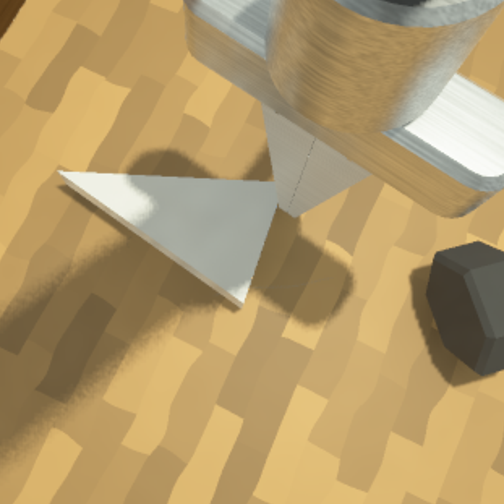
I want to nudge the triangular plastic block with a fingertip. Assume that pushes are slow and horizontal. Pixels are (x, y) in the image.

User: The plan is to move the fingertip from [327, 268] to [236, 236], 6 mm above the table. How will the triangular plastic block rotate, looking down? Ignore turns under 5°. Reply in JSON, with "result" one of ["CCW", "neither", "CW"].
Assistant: {"result": "neither"}
